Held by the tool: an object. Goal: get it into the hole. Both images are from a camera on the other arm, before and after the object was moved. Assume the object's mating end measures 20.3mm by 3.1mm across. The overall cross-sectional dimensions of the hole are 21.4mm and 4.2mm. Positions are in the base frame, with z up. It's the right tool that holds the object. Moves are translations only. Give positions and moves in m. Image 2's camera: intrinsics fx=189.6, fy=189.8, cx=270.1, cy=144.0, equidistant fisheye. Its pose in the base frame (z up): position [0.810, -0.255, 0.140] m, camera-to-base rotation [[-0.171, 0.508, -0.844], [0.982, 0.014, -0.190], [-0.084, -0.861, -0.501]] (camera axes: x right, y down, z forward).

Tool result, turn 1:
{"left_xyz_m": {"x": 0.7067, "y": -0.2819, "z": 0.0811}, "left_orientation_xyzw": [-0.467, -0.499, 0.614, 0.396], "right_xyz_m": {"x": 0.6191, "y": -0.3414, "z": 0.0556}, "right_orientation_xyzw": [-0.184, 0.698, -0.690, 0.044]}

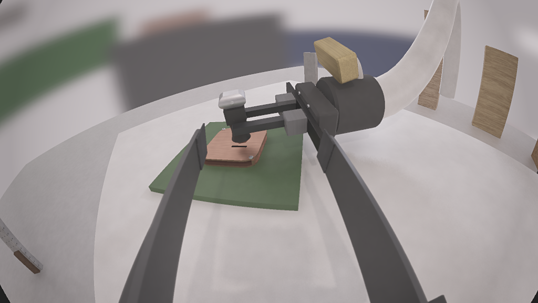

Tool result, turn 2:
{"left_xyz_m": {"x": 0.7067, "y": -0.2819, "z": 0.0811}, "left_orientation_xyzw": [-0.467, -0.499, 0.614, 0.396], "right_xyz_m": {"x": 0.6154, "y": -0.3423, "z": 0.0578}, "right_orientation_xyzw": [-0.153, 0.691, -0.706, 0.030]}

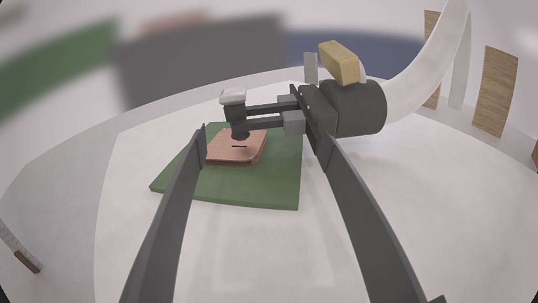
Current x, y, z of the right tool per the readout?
{"x": 0.6154, "y": -0.3423, "z": 0.0578}
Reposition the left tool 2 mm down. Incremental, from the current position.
{"x": 0.0000, "y": 0.0000, "z": -0.0020}
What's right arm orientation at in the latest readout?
[-0.153, 0.691, -0.706, 0.030]
